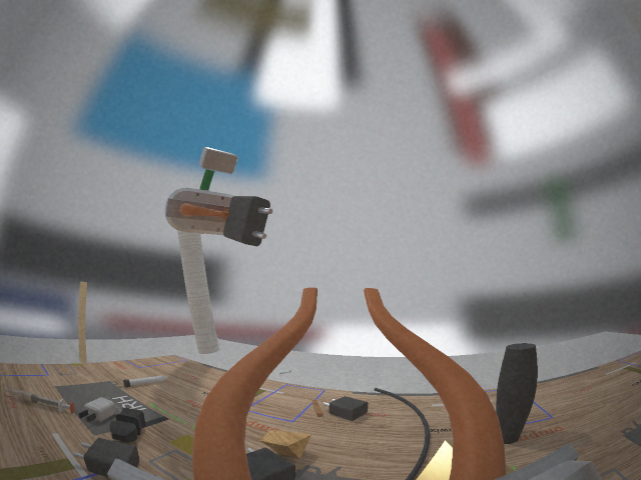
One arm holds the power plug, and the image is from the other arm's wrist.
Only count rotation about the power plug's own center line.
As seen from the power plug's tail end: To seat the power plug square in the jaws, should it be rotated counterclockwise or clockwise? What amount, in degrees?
Clockwise, 6.5°
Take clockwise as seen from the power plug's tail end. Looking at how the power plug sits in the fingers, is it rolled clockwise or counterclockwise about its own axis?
Counterclockwise
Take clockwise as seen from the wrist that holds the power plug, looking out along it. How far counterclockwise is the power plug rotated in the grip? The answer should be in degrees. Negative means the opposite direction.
+6.5
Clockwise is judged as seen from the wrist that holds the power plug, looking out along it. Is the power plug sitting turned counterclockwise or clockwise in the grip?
Counterclockwise
